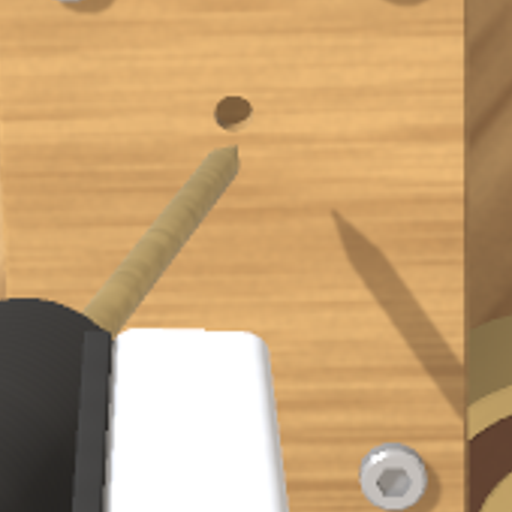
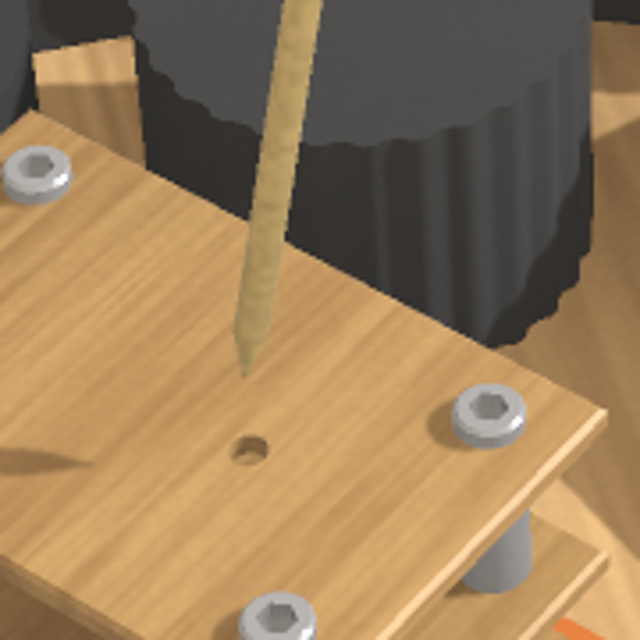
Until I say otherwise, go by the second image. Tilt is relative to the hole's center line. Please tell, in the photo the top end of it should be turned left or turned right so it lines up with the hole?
left

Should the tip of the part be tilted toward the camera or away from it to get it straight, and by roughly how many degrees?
Away from the camera, 11°

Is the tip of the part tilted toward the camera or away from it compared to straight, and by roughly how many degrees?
Toward the camera, 11°
